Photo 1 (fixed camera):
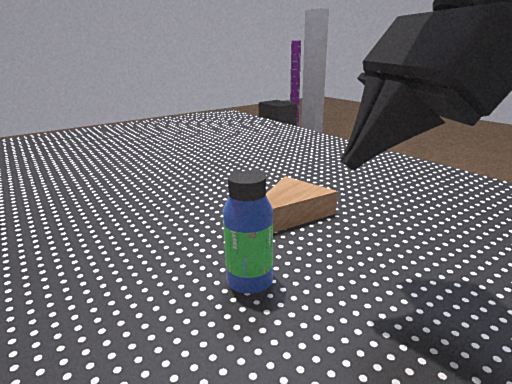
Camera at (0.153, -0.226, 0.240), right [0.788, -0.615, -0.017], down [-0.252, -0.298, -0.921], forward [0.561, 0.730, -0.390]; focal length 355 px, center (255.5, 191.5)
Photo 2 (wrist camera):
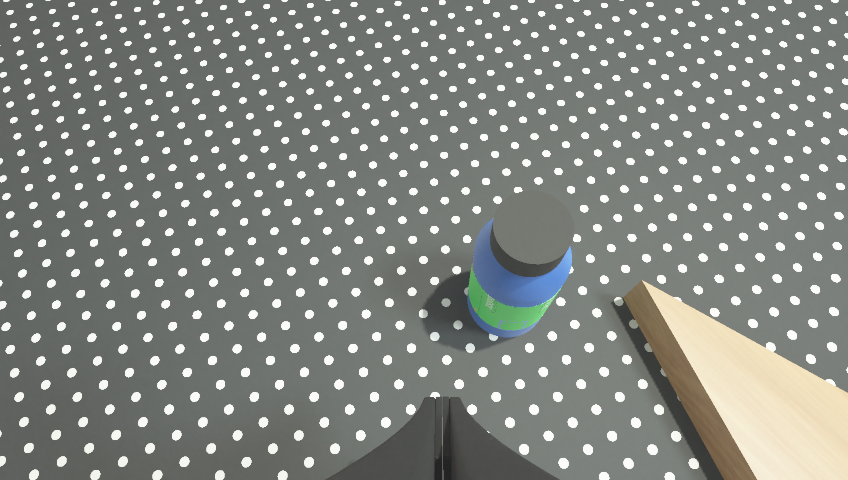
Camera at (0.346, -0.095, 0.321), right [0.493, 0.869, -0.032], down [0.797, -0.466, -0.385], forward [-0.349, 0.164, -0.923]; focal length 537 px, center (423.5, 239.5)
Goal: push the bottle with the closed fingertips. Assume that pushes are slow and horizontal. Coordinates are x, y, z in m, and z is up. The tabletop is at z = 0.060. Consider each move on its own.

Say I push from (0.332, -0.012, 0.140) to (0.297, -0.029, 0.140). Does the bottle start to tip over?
Yes.

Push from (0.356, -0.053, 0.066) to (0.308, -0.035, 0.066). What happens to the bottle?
It slides along, and stays upright.
